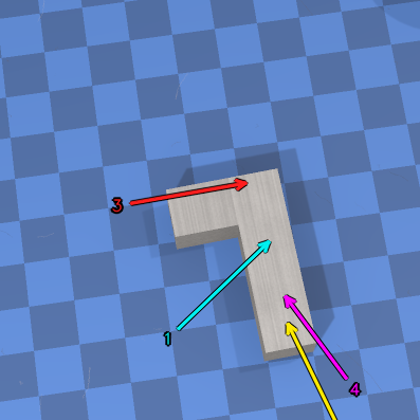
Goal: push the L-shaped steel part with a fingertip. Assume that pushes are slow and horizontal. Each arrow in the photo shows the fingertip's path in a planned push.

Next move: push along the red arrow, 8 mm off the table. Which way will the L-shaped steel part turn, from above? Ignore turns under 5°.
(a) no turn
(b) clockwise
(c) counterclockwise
b
